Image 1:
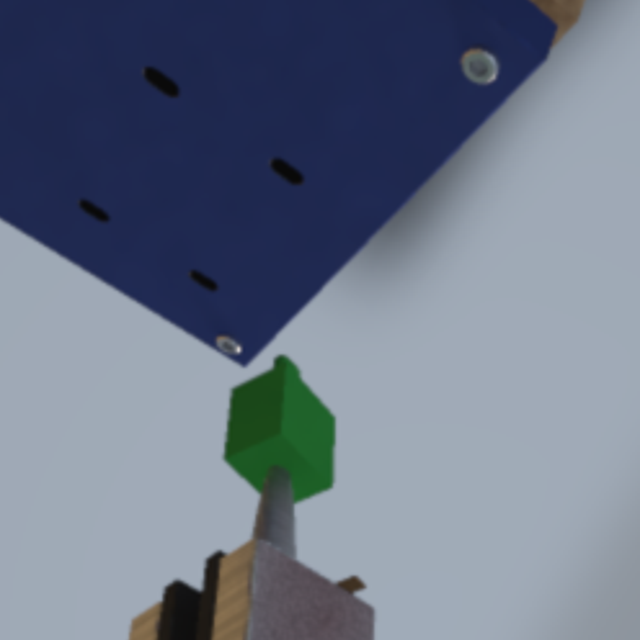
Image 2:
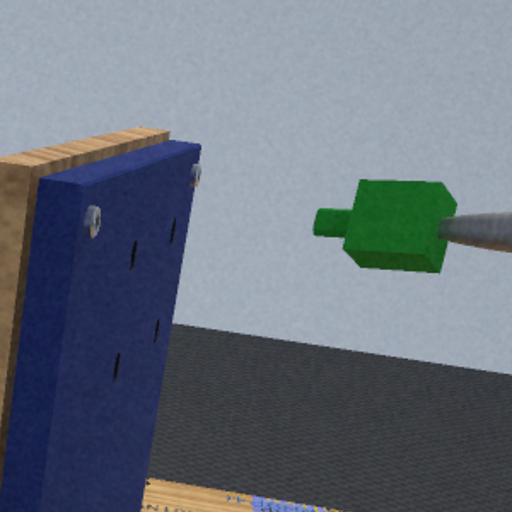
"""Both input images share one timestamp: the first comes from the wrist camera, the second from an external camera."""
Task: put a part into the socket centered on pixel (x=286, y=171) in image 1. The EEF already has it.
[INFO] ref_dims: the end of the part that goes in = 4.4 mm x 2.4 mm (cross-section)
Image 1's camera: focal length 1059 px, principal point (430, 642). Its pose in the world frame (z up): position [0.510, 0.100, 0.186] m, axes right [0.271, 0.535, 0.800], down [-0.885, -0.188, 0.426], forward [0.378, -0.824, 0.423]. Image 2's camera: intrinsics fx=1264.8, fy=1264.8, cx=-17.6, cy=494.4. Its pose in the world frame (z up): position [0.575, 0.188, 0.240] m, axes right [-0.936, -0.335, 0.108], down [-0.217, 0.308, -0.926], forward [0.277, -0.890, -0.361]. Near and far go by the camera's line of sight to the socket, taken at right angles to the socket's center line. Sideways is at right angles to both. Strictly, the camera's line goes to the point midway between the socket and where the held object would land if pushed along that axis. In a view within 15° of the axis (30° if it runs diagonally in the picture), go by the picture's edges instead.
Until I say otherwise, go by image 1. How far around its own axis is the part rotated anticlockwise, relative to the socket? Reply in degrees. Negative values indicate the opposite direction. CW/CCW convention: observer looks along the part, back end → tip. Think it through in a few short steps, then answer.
Across its tip, its midline runs from (279, 369) to (294, 362)
Matched to the socket, that would run from (282, 372) to (291, 360)
So it's rolled about 25° clockwise
=> -25
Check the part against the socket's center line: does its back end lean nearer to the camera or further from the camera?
nearer
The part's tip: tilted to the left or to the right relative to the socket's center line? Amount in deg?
left, 11°
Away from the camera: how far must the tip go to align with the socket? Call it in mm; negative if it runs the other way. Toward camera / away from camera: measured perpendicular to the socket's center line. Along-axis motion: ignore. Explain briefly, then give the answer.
Image 1: tip at (287, 366), socket at (286, 171)
Image 2: tip at (317, 222), socket at (133, 255)
Let g be the gap along the axis, d the offset away from image 1's camera, and s the offset to the right in image 1
s ≈ 10.2 mm
In image 1 it looks 21.3 mm out along the axis: 0.75 g + 0.67 d - 0.03 s = 21.3
In image 2 it looks 27.1 mm out along the axis: 0.98 g + 0.19 d - 0.07 s = 27.1
Solving: g = 28.3 mm, d = 0.6 mm
=> -0.6
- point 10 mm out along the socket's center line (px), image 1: (263, 224)
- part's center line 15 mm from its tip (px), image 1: (281, 448)
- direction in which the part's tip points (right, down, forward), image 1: [-0.03, -0.83, 0.56]
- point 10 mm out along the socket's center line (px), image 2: (192, 265)
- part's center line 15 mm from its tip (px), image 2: (412, 226)
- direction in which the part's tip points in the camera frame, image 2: [-0.79, -0.18, 0.59]
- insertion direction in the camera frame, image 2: [-0.94, -0.22, 0.28]
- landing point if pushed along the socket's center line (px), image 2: (141, 194)
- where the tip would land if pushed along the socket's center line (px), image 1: (351, 210)
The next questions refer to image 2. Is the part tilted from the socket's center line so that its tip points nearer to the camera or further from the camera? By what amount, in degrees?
further, 20°
